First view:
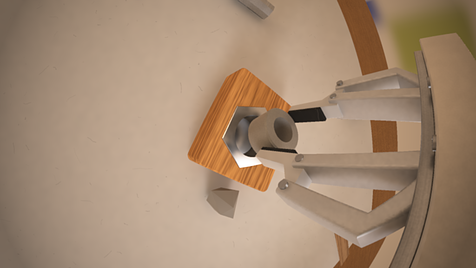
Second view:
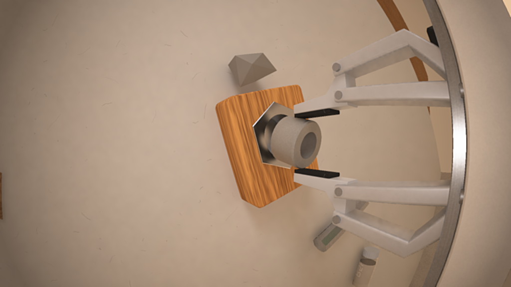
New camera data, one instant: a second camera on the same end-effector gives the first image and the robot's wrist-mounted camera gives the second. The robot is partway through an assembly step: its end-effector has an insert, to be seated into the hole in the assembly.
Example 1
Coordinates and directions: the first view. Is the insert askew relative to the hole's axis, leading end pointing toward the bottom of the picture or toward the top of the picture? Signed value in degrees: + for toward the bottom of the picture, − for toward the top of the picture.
+17.8
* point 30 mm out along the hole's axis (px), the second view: [312, 134]
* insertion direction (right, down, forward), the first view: [-0.51, 0.00, 0.86]
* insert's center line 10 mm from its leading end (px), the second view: [298, 142]
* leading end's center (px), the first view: [265, 137]
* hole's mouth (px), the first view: [253, 136]
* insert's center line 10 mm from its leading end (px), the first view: [274, 133]

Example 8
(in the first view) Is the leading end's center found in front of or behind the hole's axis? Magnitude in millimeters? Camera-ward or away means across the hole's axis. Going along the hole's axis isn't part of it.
behind, 4.4 mm

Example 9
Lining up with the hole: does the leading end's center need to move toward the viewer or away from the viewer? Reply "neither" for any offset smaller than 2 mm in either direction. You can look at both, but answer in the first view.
toward

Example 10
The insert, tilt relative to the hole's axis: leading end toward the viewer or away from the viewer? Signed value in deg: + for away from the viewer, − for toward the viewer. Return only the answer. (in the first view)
-2.5
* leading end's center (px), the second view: [287, 138]
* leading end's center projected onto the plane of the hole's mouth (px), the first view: [258, 137]
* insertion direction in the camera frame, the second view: [-0.51, 0.00, 0.86]
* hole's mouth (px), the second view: [282, 135]
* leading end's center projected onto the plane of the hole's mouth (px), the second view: [278, 139]
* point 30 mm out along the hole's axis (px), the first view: [280, 136]
